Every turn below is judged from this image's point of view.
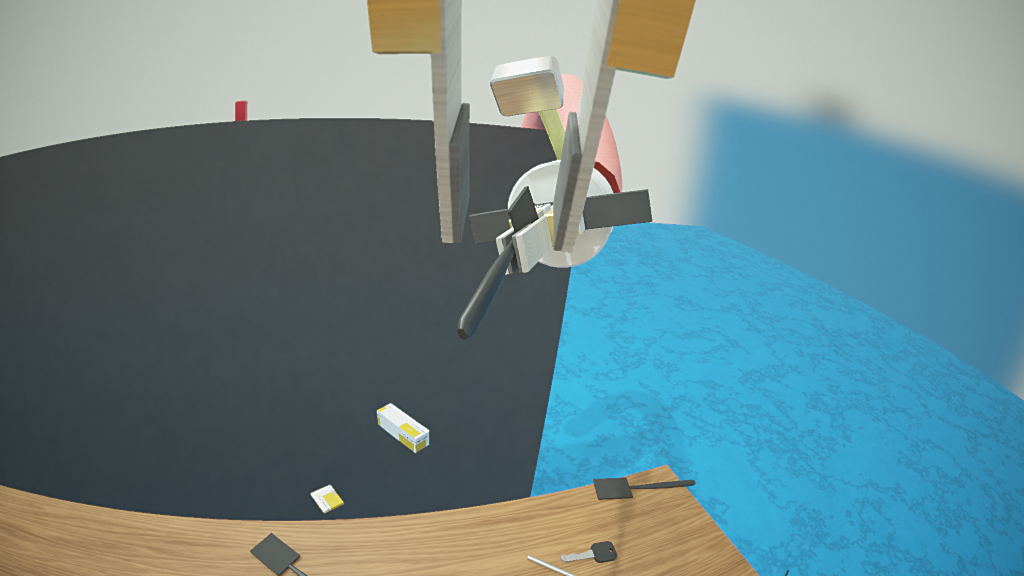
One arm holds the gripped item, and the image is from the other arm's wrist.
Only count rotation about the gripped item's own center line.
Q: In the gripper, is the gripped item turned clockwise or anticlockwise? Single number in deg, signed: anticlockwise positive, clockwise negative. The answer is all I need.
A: +3
